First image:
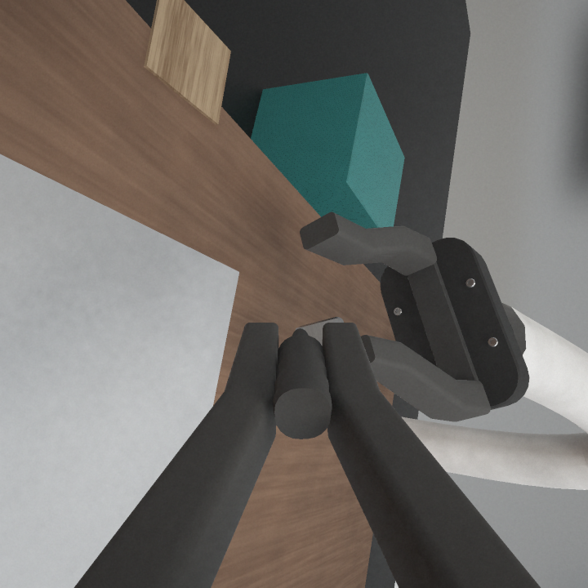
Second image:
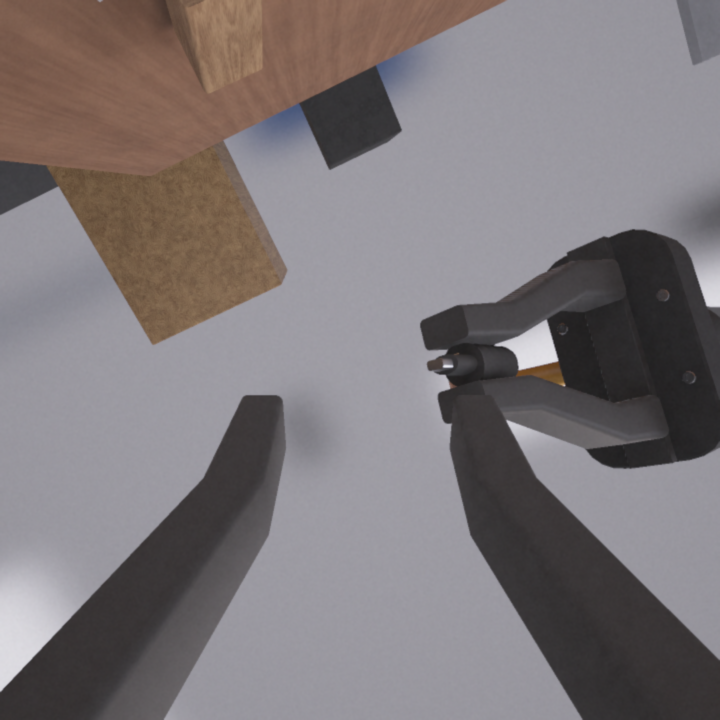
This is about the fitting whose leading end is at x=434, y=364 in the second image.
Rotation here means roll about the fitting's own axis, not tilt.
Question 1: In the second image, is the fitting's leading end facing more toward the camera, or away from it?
Toward

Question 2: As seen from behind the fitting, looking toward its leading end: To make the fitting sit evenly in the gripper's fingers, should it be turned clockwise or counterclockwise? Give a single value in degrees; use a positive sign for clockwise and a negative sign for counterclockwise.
3

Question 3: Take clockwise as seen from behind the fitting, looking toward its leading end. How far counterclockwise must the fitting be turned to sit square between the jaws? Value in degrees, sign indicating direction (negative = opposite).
-3
